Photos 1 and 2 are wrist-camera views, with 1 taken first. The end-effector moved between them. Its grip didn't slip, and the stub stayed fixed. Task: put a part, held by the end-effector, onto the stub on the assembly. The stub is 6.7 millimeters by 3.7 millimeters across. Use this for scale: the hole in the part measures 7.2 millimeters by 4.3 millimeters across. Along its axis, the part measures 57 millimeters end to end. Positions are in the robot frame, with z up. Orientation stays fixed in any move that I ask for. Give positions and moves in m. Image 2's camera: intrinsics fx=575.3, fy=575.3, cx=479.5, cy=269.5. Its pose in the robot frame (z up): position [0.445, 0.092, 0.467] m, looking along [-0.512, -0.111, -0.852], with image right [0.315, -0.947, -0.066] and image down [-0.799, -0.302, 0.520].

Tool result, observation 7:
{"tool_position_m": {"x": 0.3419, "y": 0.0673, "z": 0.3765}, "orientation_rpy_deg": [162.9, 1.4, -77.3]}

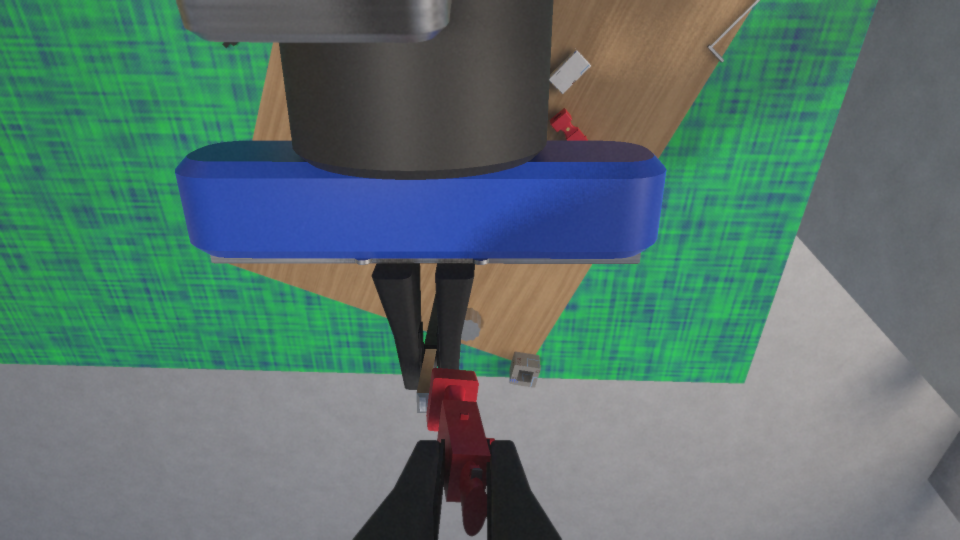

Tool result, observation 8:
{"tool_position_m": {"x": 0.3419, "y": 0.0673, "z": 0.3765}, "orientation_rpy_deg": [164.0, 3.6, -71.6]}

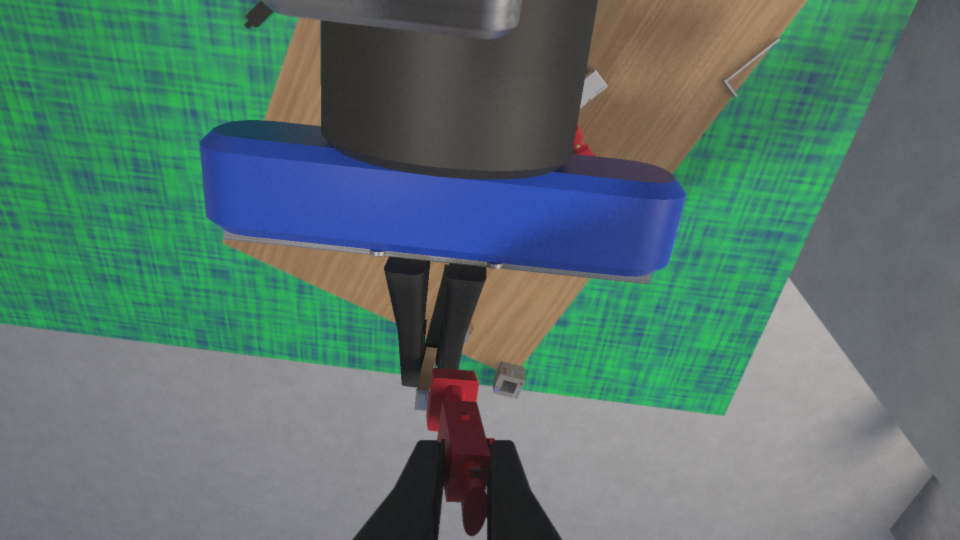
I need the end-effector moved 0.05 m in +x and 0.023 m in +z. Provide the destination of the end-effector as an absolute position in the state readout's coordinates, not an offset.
{"x": 0.3919, "y": 0.0673, "z": 0.3995}
